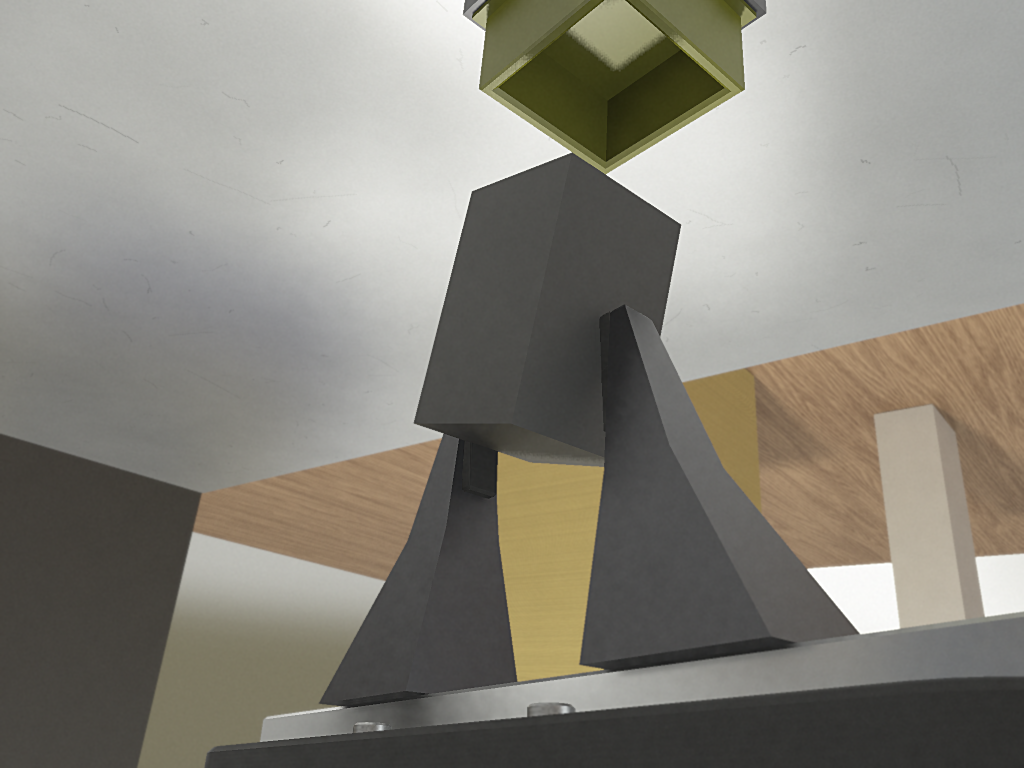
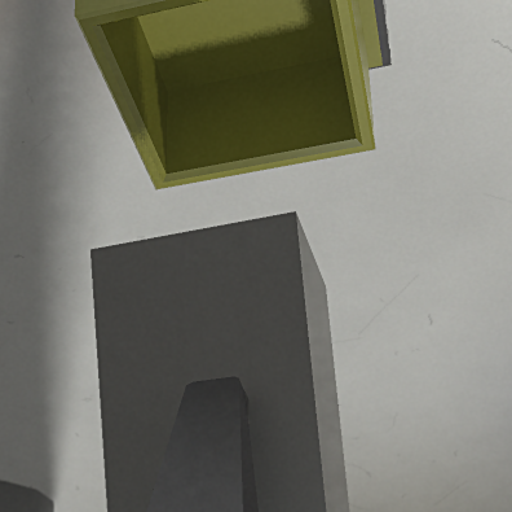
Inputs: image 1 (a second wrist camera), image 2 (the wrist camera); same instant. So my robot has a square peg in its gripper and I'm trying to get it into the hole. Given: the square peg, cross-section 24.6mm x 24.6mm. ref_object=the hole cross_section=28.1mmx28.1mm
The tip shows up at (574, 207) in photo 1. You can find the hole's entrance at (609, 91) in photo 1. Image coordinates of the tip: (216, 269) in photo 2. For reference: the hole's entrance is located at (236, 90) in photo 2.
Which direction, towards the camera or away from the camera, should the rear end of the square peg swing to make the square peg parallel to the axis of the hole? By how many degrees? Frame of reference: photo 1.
10.5° towards
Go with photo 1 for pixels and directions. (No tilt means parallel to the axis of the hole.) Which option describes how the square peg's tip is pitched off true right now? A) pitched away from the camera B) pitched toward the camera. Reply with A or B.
B
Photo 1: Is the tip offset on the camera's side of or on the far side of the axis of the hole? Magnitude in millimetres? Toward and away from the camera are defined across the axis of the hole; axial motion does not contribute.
0 mm
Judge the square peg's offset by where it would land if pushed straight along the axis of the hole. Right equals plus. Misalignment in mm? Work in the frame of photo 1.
-5 mm
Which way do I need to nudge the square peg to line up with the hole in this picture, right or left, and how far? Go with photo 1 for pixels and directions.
Right, 5 mm
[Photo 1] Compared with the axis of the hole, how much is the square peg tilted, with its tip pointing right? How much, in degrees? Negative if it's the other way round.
9.2
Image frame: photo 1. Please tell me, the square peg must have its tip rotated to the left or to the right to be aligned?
To the left.
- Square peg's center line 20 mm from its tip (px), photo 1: (549, 322)
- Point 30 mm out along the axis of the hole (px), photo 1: (605, 233)
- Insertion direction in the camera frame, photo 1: [0.07, -0.91, 0.41]
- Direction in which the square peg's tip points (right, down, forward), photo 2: [-0.08, -0.98, 0.17]
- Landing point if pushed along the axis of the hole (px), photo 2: (214, 113)
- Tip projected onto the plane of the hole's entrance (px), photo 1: (580, 89)
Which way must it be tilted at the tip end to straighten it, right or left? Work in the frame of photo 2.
right
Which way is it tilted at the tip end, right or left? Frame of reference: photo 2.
left
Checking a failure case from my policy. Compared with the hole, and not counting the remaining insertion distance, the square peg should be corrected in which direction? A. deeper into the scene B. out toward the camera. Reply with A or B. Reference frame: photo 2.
B
